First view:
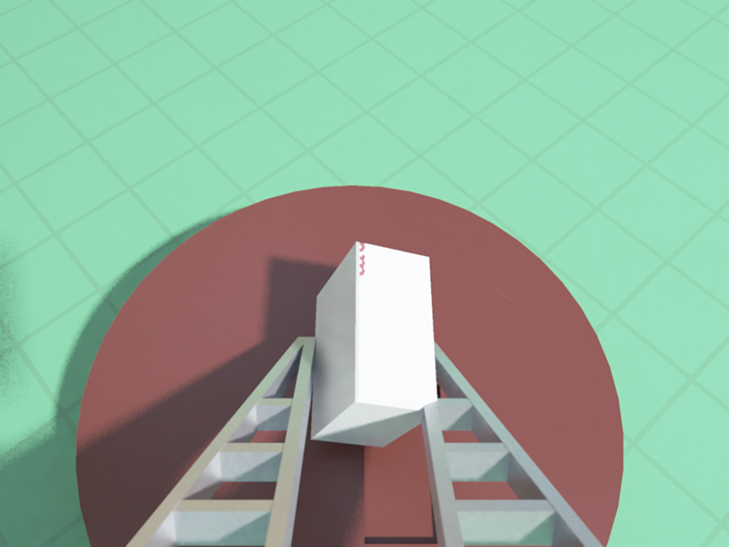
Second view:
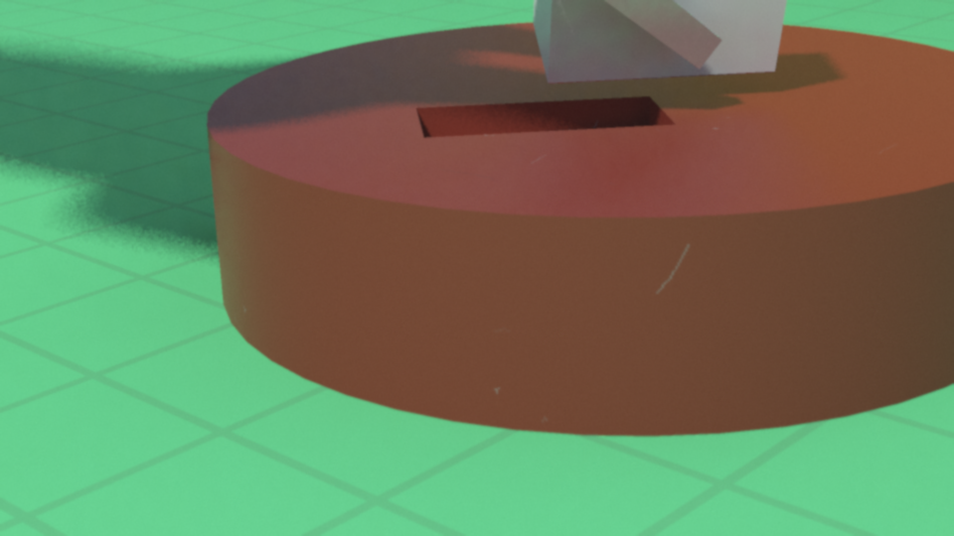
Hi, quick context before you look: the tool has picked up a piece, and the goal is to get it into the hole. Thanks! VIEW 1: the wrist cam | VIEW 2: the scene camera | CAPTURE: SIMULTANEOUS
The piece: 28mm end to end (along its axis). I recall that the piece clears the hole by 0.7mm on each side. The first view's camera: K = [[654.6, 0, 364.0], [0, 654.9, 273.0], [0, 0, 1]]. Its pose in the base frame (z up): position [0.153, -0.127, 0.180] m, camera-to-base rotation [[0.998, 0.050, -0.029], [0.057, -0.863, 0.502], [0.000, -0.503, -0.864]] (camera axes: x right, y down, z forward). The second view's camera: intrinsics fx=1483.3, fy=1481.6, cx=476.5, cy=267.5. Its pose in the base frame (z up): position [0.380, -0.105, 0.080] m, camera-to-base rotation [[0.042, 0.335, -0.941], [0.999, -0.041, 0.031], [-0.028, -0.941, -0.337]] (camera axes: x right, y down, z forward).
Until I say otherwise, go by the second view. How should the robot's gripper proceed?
Swing the piece's top 4° left and 22° to the far side, pivoting on its leading end. Move the piece 17.0 mm left and 16.6 mm to the near side. Then guide it straight in.

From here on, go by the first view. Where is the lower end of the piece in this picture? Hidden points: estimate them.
x=347, y=369

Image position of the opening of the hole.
x=404, y=459

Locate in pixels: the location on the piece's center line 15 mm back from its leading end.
x=371, y=346

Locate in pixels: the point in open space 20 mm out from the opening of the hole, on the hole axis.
x=409, y=434

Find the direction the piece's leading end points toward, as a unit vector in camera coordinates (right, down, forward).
[-0.37, 0.46, 0.80]

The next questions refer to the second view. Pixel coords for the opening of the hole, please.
x=541, y=116

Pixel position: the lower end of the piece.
x=651, y=49

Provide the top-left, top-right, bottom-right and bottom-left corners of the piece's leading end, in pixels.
x=536, y=27, x=745, y=16, x=770, y=72, x=550, y=83

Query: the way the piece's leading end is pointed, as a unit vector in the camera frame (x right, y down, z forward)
[-0.01, 0.75, 0.66]

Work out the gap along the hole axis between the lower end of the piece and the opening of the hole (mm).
6.7

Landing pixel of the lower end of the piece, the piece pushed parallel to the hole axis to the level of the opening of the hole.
x=650, y=90

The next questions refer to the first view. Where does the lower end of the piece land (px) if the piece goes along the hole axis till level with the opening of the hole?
x=348, y=379

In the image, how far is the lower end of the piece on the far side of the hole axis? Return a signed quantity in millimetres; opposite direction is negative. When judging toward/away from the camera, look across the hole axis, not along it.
18.9

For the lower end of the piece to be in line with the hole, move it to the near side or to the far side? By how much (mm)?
18.9 mm to the near side

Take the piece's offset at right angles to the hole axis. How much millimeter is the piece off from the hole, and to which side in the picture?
14.4 mm to the left

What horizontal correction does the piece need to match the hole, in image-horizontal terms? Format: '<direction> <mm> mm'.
right 14.4 mm
